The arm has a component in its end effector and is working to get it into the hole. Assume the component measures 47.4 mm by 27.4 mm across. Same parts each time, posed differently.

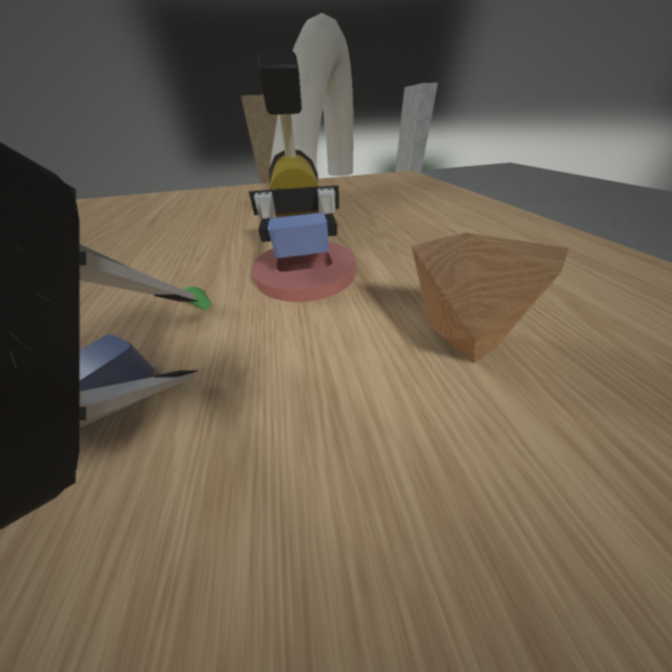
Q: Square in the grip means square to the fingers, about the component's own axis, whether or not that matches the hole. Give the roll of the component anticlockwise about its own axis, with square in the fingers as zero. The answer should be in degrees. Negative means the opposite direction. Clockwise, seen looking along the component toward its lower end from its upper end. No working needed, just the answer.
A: 0
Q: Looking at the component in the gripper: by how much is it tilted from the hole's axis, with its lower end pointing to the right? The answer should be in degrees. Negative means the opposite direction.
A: 1
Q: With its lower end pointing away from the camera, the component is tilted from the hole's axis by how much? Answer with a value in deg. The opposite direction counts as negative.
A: 0
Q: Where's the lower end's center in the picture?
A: x=301, y=249
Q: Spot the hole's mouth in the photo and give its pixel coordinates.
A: x=304, y=261
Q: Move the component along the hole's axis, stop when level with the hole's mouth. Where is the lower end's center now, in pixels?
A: x=304, y=269
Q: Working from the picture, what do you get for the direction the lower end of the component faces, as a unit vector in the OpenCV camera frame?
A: [0.06, 0.72, 0.69]

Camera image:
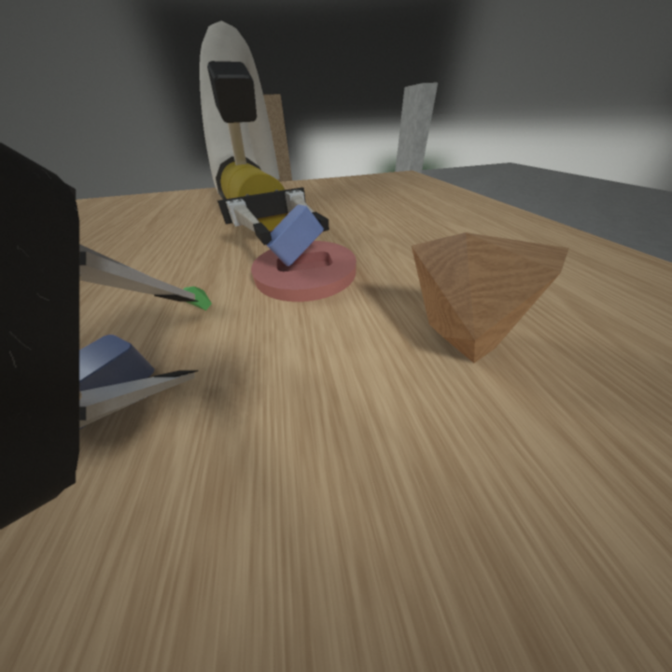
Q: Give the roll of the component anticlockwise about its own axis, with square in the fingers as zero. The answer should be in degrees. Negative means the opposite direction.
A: -3
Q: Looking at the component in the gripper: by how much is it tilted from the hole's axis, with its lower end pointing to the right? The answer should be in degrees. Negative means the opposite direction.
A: 33
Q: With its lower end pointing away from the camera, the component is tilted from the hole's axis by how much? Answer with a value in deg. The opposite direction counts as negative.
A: 2
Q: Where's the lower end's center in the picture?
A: x=302, y=245
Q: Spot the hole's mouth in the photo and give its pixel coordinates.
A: x=304, y=261
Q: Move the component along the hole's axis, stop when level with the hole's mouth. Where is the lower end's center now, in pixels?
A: x=304, y=263
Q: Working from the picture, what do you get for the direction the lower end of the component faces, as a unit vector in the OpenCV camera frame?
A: [0.57, 0.51, 0.64]

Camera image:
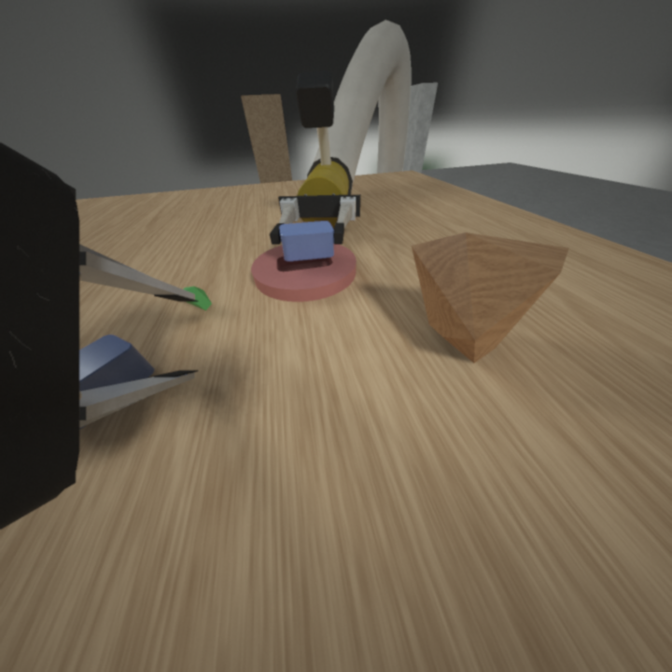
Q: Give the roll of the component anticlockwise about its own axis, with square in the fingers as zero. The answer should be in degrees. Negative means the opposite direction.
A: 17
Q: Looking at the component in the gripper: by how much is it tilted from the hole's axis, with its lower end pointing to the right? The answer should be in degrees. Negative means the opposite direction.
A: -2
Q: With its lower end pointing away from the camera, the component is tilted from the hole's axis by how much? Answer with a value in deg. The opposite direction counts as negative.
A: 1
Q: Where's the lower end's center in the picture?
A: x=308, y=253
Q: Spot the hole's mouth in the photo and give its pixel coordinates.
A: x=304, y=261
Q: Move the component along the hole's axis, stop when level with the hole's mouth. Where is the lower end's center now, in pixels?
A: x=309, y=261
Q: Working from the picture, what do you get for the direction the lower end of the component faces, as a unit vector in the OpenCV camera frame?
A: [0.00, 0.71, 0.70]

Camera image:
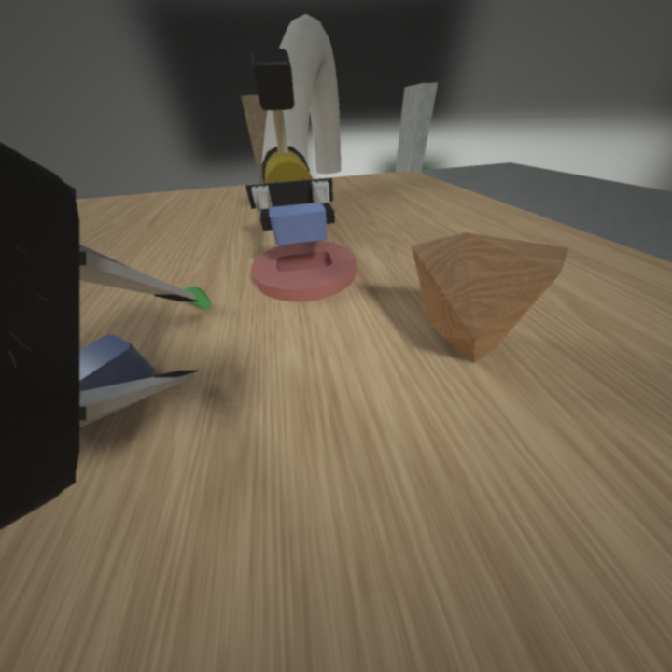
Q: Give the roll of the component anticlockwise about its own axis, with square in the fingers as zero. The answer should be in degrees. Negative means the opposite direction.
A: 0
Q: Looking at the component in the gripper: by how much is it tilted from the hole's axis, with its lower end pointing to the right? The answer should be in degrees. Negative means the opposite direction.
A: 0
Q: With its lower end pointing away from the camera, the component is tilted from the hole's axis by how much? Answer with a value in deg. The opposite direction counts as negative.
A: 0
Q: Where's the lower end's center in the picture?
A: x=300, y=237
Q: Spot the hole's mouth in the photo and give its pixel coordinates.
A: x=304, y=261
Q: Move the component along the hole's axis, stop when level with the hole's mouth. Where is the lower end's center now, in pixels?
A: x=304, y=261
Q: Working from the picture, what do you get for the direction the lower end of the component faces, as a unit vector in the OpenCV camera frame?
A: [0.04, 0.72, 0.69]

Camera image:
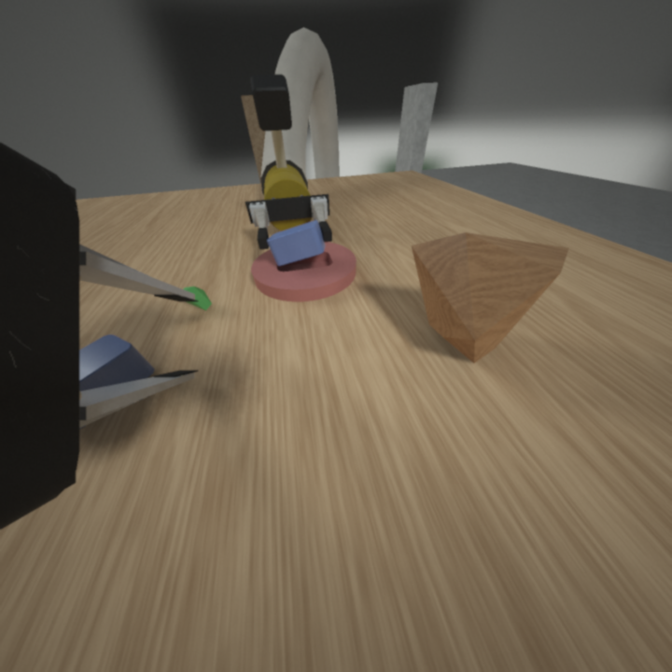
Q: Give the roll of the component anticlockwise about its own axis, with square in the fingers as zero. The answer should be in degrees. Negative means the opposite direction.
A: -14
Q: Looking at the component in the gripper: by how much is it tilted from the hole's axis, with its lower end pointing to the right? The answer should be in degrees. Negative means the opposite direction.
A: 13
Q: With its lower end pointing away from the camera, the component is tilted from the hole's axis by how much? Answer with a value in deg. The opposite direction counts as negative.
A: -10
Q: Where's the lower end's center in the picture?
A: x=302, y=255
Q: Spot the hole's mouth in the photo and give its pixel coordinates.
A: x=304, y=261
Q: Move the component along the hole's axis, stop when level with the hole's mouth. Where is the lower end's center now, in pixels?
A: x=303, y=262
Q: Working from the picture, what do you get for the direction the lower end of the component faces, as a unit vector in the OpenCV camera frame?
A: [0.28, 0.78, 0.56]

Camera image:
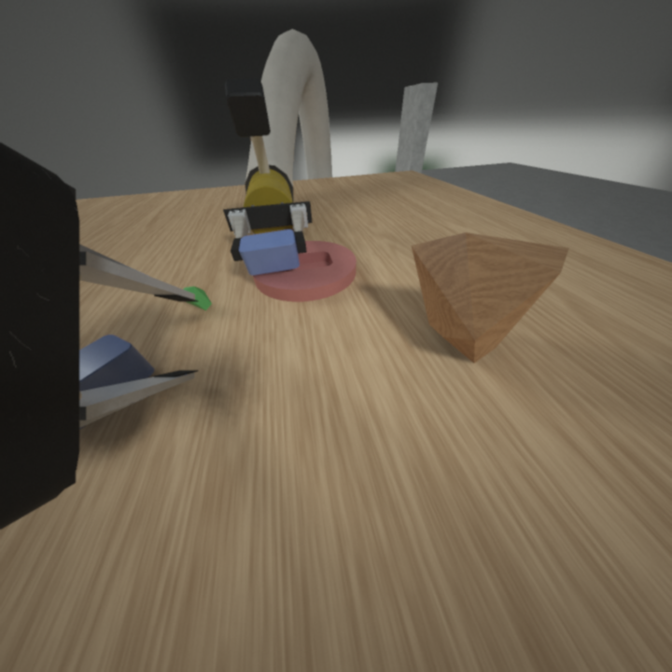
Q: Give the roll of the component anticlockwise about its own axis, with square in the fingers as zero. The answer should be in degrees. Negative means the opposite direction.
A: -1
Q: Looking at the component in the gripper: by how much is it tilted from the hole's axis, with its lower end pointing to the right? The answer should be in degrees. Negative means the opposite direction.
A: 3
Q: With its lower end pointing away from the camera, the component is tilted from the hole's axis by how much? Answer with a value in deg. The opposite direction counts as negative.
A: 6
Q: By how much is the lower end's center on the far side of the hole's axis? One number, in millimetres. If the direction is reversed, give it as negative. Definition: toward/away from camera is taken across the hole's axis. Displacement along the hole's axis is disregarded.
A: -8.2
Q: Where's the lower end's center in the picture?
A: x=274, y=264
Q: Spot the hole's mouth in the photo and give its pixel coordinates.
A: x=304, y=261
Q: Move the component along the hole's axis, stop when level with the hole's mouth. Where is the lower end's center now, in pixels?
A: x=275, y=268
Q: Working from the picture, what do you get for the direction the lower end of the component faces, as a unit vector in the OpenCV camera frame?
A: [0.06, 0.63, 0.77]

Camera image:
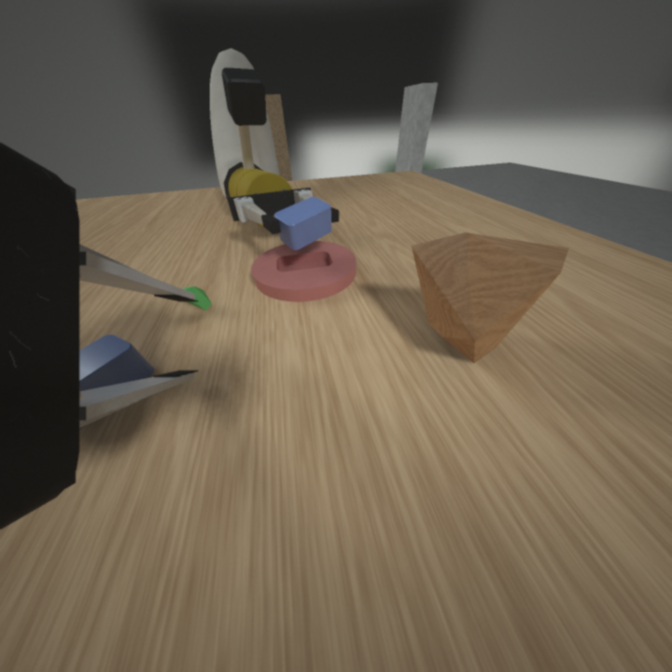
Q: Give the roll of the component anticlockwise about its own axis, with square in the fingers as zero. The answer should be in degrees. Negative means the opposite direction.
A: 14
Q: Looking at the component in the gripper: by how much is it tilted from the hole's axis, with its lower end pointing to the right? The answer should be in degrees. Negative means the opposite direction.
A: 1
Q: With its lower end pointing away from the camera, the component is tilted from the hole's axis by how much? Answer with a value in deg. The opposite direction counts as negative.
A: 12
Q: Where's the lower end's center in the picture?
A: x=306, y=235
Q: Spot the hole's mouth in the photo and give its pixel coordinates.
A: x=304, y=261
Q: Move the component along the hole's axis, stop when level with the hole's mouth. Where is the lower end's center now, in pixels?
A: x=309, y=257
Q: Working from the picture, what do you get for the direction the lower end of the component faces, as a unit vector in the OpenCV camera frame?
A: [0.02, 0.57, 0.82]

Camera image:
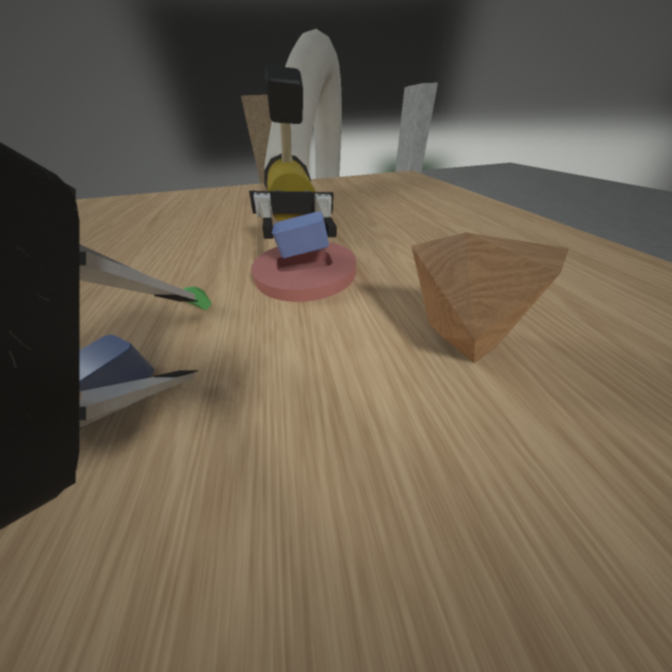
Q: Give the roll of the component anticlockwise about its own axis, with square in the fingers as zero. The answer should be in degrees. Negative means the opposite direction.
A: -5
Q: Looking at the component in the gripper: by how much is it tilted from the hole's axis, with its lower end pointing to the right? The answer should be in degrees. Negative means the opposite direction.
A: 10
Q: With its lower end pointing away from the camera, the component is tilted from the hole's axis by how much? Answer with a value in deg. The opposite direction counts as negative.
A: 0
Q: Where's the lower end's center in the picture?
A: x=305, y=247
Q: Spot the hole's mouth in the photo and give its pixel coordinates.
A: x=304, y=261
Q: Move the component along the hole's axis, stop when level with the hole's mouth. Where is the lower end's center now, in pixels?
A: x=306, y=259
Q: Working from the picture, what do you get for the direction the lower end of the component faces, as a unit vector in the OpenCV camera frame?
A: [0.20, 0.69, 0.70]
